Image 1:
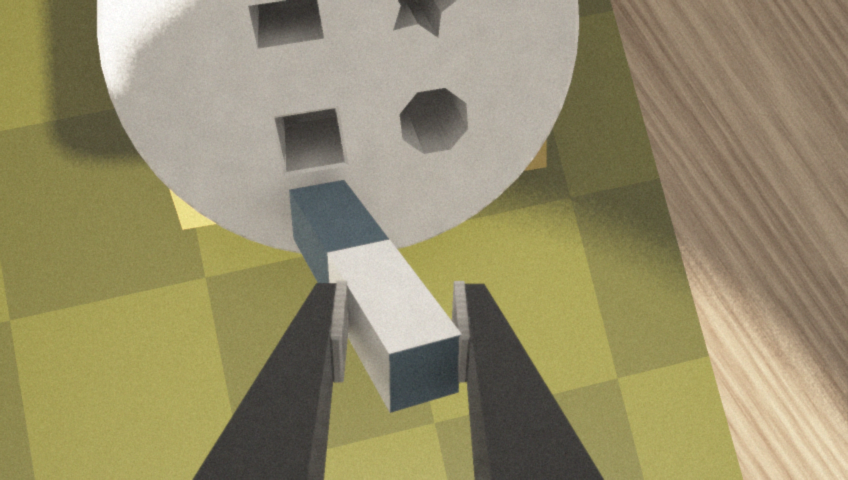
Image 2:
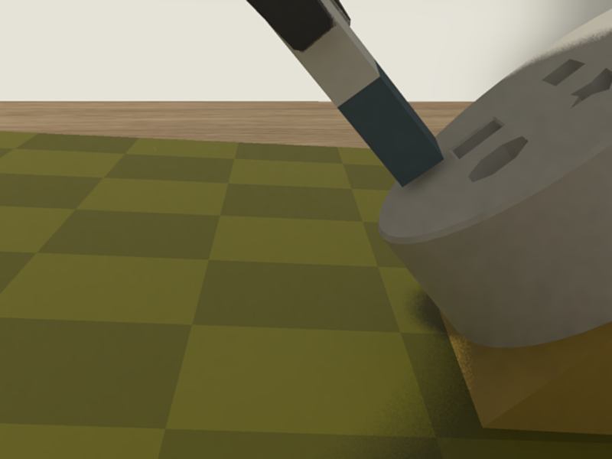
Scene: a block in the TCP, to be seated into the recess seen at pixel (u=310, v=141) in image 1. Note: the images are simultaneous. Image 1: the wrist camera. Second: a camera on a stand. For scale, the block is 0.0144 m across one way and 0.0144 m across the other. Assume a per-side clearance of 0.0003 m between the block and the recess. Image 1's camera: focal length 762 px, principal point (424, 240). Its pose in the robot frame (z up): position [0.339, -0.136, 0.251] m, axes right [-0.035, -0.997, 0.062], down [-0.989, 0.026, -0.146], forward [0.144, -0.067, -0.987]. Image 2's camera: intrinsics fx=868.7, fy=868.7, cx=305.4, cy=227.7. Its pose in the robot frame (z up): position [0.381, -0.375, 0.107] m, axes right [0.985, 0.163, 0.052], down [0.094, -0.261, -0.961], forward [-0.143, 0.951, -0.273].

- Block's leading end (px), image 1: (318, 209)
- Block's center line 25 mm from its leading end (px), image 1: (350, 258)
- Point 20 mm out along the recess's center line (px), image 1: (314, 179)
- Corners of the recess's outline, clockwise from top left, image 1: (274, 119), (335, 109), (345, 163), (286, 173)
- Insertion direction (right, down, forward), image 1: [-0.17, -0.54, 0.83]
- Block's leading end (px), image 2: (419, 162)
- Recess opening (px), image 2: (475, 137)
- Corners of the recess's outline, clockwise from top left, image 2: (450, 148), (492, 117), (502, 125), (458, 158)
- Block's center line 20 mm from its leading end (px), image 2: (380, 113)
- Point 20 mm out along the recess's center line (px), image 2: (434, 83)
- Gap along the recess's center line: 4 mm
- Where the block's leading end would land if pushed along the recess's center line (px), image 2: (427, 172)
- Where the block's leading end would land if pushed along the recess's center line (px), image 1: (317, 201)
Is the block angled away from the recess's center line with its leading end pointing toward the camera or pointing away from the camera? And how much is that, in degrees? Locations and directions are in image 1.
1° away
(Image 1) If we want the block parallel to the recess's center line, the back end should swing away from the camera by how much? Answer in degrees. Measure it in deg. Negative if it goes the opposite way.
1
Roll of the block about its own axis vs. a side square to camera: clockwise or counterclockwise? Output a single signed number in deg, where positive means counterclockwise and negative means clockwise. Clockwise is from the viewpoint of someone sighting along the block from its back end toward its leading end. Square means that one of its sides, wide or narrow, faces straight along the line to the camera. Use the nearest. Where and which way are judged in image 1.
-25
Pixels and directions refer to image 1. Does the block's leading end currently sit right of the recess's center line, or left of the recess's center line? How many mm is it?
0 mm
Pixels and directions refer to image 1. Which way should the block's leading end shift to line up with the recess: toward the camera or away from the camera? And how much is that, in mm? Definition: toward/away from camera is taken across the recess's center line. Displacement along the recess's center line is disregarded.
17 mm toward
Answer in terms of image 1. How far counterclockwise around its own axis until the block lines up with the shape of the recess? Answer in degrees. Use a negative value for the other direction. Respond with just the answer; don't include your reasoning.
7
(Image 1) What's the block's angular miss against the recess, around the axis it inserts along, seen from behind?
7 degrees clockwise
